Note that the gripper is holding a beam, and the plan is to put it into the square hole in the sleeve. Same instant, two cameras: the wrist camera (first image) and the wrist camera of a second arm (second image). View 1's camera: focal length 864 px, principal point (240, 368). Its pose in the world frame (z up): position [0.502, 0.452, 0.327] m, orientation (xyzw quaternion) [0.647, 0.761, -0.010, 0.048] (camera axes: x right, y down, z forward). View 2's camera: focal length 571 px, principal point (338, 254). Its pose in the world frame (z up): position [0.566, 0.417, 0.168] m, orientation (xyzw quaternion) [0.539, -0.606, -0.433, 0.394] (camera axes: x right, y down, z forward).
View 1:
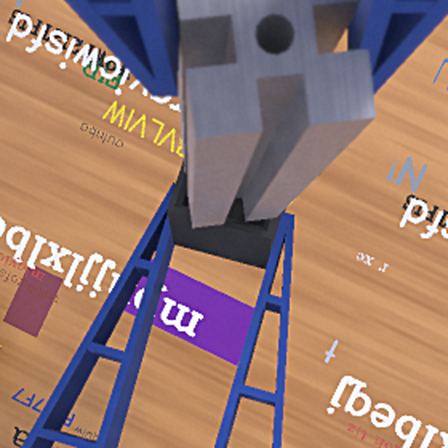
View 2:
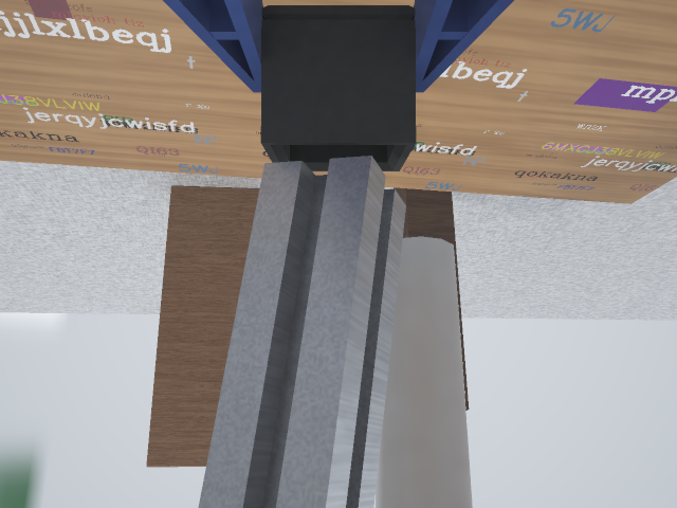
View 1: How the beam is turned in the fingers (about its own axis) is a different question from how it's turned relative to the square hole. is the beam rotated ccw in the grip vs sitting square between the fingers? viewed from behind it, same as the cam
yes
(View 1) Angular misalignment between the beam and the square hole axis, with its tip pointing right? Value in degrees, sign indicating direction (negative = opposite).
-3
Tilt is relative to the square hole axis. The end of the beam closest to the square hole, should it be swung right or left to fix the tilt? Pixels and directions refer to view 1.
It should be swung right.
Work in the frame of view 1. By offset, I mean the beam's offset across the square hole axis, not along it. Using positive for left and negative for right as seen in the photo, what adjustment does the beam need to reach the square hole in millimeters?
-1 mm
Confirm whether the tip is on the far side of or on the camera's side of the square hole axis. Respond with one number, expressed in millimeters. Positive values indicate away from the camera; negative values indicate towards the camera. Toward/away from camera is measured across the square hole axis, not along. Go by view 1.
-4
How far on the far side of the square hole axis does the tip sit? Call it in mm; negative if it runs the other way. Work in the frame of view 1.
-4
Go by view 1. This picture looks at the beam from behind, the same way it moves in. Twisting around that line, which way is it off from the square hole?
Counterclockwise.
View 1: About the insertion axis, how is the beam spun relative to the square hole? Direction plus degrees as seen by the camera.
CCW 24°
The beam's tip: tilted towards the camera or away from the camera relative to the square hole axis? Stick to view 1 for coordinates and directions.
away
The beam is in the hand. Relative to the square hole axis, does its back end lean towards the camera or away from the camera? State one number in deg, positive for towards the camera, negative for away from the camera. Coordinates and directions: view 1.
17
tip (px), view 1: (229, 180)
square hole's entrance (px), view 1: (233, 176)
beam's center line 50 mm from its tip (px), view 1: (241, 139)
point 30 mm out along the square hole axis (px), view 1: (232, 113)
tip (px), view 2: (338, 185)
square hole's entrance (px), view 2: (338, 158)
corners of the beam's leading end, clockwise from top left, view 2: (264, 163), (371, 155), (406, 205), (312, 208)
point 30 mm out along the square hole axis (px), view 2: (338, 317)
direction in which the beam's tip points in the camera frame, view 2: [0.13, -0.94, 0.30]
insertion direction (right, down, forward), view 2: [0.00, -1.00, 0.04]
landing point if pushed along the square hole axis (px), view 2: (338, 154)
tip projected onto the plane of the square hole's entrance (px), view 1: (229, 190)
